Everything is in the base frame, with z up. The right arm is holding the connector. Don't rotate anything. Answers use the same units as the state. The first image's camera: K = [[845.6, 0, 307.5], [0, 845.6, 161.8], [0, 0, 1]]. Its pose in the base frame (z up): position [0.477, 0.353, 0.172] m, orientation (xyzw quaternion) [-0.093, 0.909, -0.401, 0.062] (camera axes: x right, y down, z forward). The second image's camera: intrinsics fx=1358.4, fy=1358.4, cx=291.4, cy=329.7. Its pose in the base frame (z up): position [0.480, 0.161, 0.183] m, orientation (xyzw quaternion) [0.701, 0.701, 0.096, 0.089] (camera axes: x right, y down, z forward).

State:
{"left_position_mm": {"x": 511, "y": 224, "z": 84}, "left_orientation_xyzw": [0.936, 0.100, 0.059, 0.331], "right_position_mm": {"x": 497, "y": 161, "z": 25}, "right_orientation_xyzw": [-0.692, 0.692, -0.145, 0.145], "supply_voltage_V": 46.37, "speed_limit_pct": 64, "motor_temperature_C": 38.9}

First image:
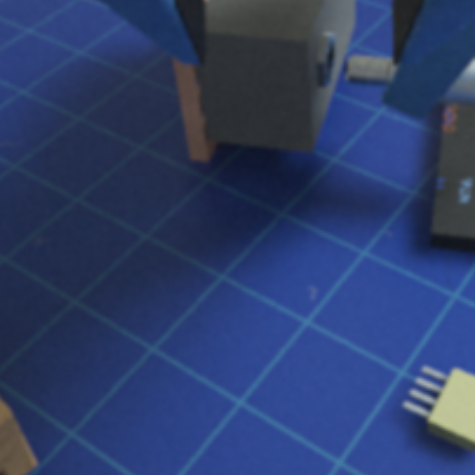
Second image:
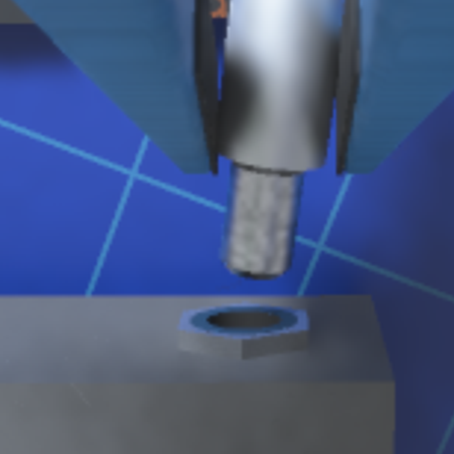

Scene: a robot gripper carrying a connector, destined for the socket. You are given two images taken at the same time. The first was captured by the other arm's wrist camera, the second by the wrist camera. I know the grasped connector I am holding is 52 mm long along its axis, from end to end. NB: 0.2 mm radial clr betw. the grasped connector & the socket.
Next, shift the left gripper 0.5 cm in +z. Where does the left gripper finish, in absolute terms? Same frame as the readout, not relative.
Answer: {"x": 511, "y": 224, "z": 89}
